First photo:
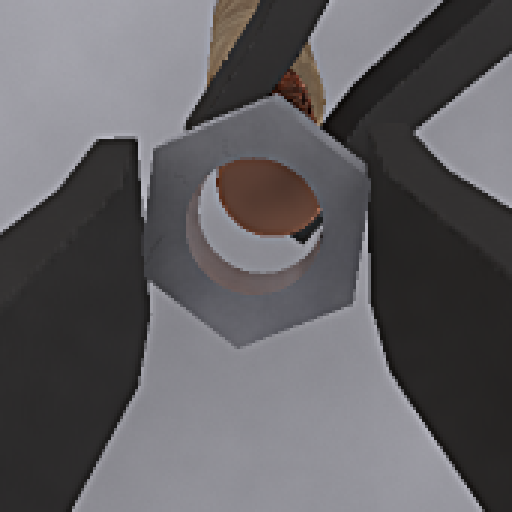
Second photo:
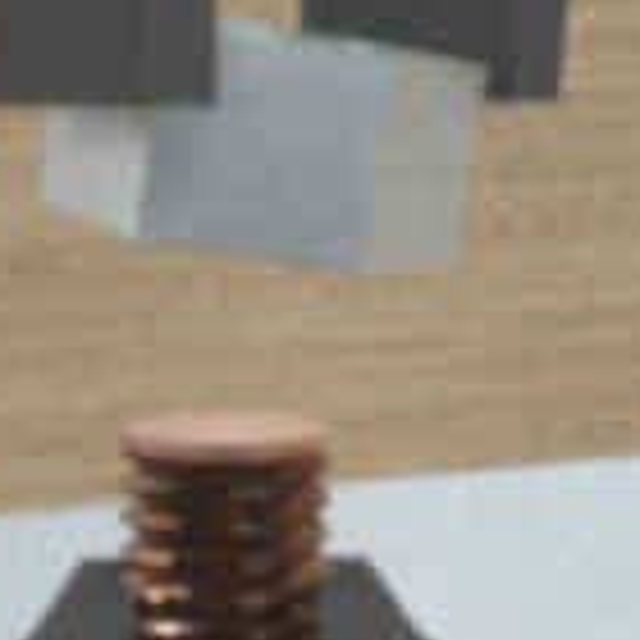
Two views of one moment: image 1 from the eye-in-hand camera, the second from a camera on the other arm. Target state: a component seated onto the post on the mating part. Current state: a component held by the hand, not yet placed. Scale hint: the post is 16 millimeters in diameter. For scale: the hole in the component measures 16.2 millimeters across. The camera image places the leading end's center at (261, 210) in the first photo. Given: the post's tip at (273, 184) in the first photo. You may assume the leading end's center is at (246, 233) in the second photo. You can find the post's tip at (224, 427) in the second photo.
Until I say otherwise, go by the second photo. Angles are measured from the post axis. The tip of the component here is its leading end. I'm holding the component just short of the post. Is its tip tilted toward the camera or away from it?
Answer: Away from the camera.
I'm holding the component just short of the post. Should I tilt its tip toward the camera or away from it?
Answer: Toward the camera.
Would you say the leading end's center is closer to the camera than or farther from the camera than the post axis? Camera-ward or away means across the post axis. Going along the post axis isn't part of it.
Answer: farther
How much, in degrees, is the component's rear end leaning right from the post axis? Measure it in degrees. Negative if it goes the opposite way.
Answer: 8.9
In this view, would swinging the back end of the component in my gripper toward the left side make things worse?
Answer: No
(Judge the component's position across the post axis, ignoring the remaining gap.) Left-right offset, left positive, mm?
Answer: -2 mm
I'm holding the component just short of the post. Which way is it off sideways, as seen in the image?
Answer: Right.
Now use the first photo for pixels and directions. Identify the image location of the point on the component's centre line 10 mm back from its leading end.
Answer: (256, 222)
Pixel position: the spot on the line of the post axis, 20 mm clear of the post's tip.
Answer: (277, 227)
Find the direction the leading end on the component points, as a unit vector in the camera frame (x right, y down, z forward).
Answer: [0.04, -0.16, 0.99]
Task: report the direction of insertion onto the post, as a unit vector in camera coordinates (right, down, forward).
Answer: [-0.04, -0.30, 0.95]
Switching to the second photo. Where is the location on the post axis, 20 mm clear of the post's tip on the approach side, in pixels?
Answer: (221, 140)
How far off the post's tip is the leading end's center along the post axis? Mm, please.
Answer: 14 mm
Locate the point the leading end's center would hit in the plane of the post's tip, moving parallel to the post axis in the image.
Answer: (247, 425)
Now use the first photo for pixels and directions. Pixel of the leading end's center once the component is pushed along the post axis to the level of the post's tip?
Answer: (259, 181)
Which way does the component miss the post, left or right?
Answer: left
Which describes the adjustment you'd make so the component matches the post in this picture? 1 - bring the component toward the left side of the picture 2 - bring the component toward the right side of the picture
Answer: 2
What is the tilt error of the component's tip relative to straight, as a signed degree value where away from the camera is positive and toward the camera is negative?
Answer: +8.6°
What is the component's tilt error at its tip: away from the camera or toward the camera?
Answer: The tip is off by 8.6° away from the camera.
